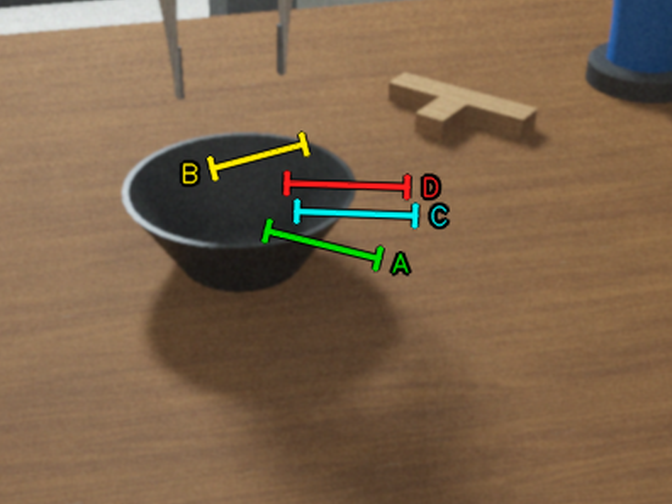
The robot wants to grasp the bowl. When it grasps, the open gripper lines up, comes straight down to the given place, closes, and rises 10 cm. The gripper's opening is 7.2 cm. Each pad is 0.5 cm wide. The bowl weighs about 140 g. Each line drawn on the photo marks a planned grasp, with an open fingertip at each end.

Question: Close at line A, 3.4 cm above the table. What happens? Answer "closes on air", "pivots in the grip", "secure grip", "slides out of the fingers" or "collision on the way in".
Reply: pivots in the grip
